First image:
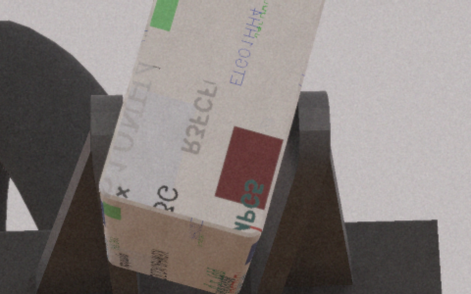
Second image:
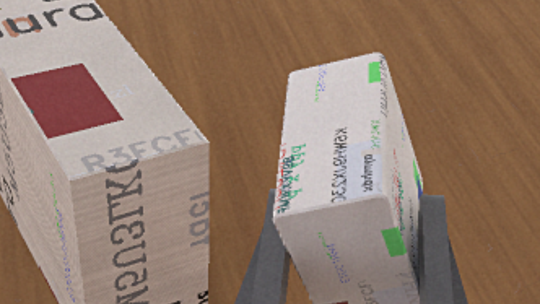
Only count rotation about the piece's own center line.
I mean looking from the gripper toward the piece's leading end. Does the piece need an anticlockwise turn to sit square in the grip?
no
